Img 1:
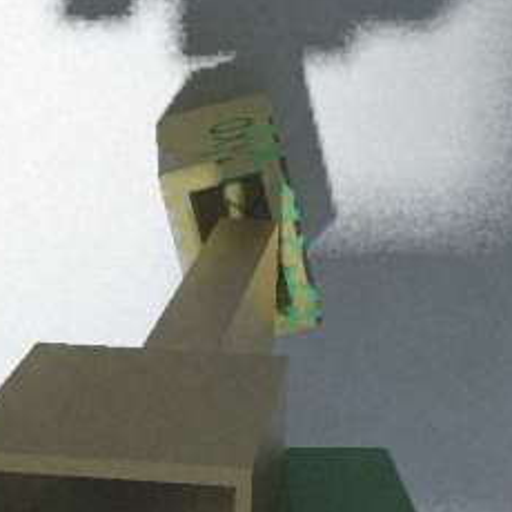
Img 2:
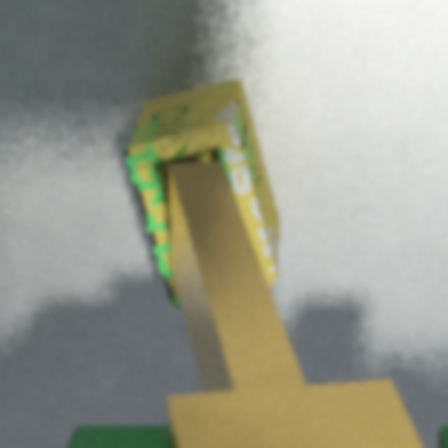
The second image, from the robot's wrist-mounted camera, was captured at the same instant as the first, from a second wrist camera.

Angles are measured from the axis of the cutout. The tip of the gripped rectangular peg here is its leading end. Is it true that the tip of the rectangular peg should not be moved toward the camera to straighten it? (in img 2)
Yes
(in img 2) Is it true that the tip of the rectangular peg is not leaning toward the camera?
No
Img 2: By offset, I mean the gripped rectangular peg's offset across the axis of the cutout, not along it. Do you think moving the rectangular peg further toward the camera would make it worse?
Yes
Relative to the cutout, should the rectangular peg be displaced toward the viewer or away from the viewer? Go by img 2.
Away from the viewer
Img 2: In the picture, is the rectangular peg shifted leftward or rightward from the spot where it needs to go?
It's shifted leftward.
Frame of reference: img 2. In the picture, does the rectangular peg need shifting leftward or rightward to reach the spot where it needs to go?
It needs shifting rightward.
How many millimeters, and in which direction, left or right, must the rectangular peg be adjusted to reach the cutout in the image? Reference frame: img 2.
1.0 mm, right
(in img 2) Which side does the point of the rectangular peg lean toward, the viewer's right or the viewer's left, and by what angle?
The viewer's left, 11°
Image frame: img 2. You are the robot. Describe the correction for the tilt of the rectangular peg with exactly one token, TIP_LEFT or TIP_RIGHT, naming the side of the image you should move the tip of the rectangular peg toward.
TIP_RIGHT
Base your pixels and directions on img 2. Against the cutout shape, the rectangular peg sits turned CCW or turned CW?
CW
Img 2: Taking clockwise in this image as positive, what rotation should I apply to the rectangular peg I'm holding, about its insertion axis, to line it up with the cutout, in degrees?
-14°
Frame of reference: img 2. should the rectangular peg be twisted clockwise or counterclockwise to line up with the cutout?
counterclockwise
